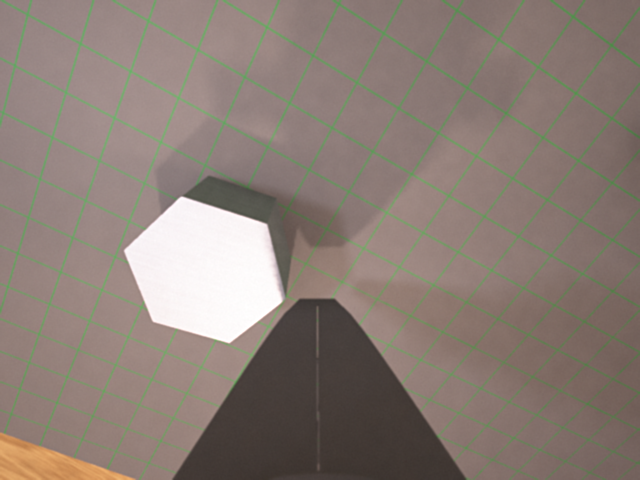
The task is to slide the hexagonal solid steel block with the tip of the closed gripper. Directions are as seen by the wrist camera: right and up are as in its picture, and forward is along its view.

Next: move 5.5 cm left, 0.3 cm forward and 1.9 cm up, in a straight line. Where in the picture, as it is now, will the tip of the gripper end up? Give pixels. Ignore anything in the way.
(202, 265)

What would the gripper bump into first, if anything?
The hexagonal solid steel block

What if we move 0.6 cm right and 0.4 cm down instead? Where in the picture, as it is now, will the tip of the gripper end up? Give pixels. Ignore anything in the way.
(329, 313)

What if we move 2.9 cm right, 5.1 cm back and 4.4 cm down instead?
(399, 459)
